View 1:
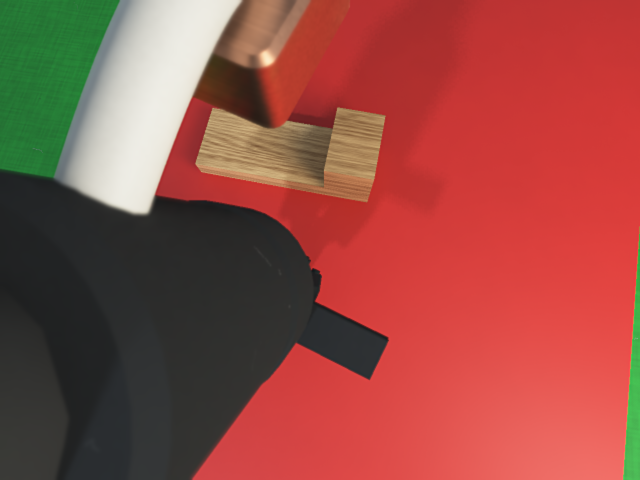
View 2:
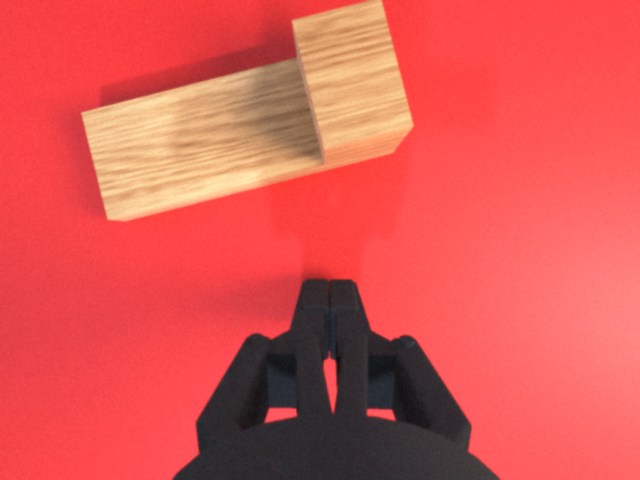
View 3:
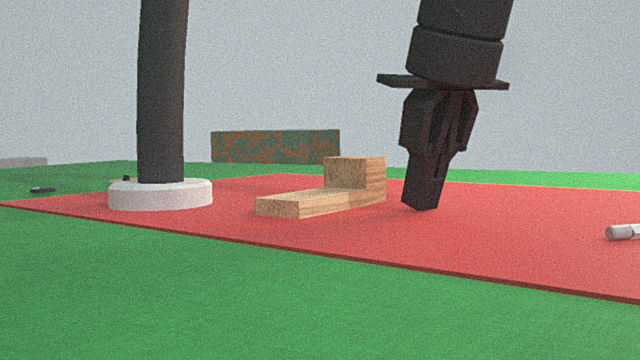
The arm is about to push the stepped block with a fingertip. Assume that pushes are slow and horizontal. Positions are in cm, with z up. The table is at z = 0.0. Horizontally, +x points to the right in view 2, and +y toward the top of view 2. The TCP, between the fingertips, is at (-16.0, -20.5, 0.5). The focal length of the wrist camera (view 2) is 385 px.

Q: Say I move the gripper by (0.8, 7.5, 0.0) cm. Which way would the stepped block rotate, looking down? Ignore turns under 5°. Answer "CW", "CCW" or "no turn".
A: CCW

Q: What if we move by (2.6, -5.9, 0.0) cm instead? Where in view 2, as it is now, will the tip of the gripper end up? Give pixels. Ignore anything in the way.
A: (391, 441)
